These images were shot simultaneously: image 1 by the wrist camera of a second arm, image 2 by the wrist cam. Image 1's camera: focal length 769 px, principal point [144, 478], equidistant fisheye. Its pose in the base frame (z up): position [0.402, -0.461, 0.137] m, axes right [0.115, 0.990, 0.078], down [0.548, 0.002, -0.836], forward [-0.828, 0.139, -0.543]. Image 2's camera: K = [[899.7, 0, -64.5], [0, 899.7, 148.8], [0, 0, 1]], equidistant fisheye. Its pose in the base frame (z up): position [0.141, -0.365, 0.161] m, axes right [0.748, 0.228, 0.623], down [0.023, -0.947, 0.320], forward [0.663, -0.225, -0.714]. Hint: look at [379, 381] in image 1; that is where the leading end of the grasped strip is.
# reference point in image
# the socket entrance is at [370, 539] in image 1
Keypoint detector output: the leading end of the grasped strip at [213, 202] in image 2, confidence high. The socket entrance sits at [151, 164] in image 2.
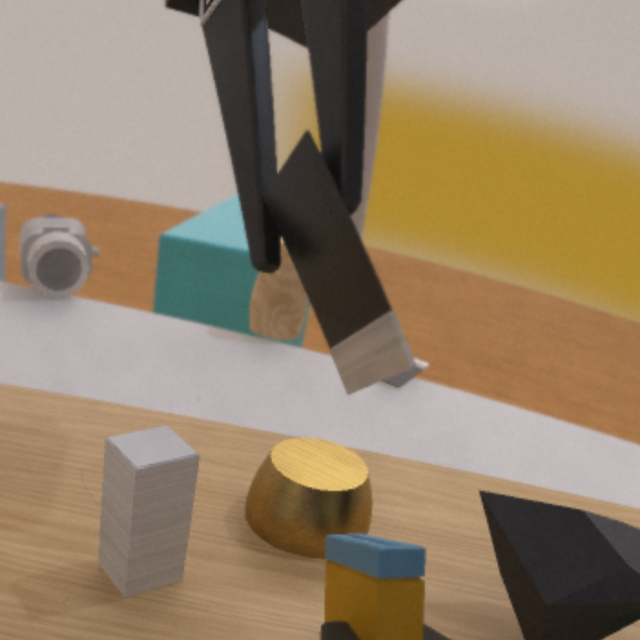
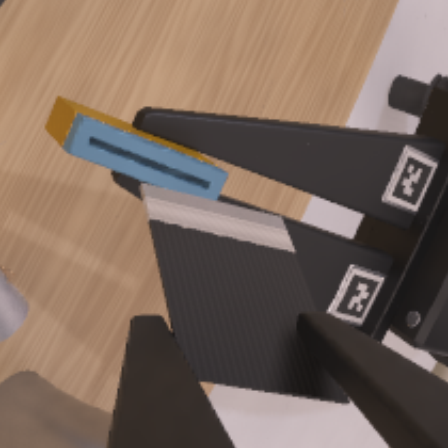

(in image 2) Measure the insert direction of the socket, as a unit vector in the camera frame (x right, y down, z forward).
[-0.10, -0.25, 0.96]
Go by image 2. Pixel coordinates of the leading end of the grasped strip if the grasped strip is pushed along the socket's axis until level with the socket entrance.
[161, 160]
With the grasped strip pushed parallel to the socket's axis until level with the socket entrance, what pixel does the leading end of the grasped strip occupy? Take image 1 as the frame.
[380, 540]
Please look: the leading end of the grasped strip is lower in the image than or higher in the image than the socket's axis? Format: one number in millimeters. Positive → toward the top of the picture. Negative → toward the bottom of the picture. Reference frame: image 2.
0.7
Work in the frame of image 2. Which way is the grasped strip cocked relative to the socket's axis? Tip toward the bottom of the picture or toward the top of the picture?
up
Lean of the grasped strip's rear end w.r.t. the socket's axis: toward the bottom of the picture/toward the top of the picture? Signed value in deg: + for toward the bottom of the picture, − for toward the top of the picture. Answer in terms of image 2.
20
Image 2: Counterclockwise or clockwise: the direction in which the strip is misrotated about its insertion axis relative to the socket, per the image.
counterclockwise
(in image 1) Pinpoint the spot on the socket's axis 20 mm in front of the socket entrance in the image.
[369, 431]
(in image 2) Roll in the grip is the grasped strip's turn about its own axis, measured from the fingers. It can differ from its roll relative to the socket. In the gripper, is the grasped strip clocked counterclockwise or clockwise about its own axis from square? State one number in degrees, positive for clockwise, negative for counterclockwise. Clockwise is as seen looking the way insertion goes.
15
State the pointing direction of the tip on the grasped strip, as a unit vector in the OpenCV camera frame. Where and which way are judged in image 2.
[0.04, -0.57, 0.82]
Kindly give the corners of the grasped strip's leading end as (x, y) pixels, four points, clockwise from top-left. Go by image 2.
[142, 182], [280, 216], [278, 221], [140, 187]
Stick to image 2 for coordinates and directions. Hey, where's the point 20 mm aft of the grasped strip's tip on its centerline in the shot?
[236, 276]
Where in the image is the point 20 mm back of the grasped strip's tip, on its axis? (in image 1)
[337, 282]
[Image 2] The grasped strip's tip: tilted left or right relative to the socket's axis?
right
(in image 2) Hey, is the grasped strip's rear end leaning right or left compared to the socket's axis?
left
